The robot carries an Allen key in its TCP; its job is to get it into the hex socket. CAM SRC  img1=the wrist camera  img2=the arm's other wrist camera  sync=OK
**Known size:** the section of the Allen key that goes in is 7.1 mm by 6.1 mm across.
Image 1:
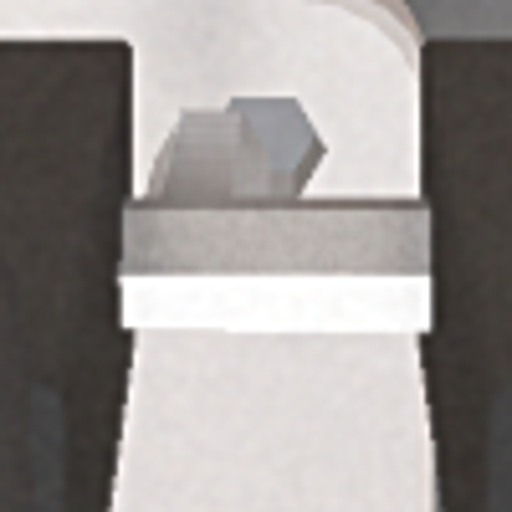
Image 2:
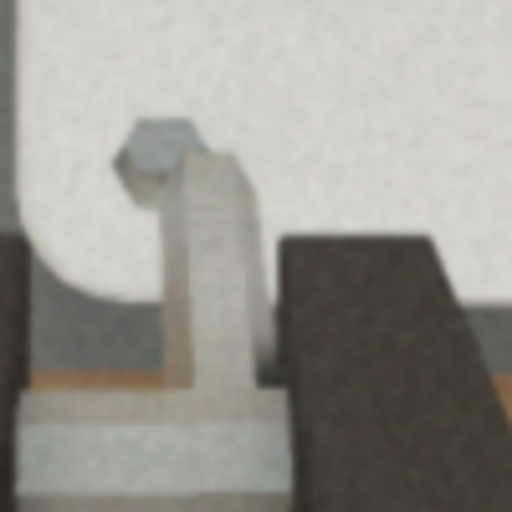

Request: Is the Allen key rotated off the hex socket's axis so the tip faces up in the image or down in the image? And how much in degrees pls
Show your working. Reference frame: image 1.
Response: Tip at (212, 157)
30 mm back along its center line: (196, 247)
If it were straight, that would be at (201, 297)
The difference has a component of 49.2 px up in the image
At about 18.43 px/mm, that's 49.2 / 18.43 = 2.7 mm
Its rear end leans asin(2.7 / 30) = 5° that way, so its tip points down in the image
Answer: 5° down
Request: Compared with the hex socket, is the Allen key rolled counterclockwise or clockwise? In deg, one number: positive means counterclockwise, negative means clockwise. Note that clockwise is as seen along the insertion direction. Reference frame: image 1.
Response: 0
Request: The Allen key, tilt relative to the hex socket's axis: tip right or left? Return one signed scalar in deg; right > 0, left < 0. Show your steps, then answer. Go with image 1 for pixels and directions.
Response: Tip at (212, 157)
30 mm back along its center line: (196, 247)
If it were straight, that would be at (201, 297)
The difference has a component of 5.3 px left
At about 19.06 px/mm, that's 5.3 / 19.06 = 0.3 mm
Its rear end leans asin(0.3 / 30) = 1° that way, so its tip points right
Answer: 1
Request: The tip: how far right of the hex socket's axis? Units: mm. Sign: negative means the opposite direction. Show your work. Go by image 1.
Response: Tip at (212, 157), hex socket at (264, 150)
Gap along the axis ≈ 3.6 mm
Pushed straight in, it lands at (214, 143)
Its miss has a component of 50.1 px left
Scale that way ≈ 15.96 px/mm
Offset = 50.1 / 15.96 = 3.1 mm
Answer: -3.1
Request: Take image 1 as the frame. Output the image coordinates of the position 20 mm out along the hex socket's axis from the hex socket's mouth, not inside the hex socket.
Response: (262, 236)
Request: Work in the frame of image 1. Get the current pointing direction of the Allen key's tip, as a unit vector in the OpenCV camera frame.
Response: [0.01, -0.08, 1.00]
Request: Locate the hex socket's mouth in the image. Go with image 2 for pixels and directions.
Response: (164, 164)
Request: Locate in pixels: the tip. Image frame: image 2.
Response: (207, 188)
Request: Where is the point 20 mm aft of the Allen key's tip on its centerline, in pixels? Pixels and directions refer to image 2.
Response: (217, 330)
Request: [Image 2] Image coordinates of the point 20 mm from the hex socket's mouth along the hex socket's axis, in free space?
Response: (165, 273)
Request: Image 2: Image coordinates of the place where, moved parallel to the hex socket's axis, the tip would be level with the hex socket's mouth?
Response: (206, 171)
